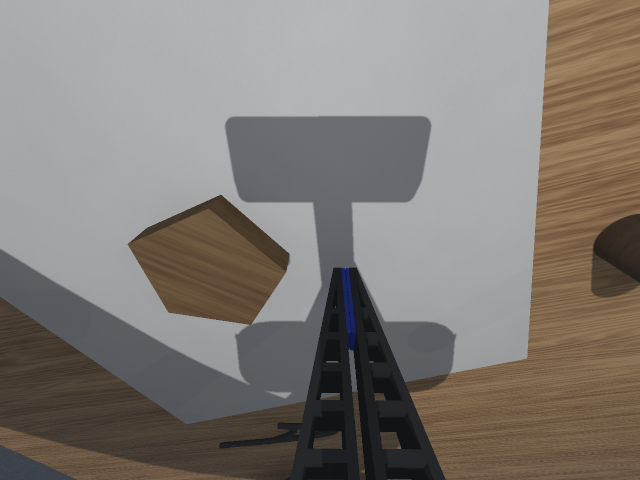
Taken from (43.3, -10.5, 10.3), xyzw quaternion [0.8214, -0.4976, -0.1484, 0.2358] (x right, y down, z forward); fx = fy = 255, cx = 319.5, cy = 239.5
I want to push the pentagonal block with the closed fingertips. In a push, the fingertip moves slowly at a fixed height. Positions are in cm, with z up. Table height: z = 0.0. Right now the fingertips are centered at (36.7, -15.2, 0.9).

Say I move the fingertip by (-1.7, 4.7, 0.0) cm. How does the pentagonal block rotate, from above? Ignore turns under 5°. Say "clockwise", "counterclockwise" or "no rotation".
counterclockwise
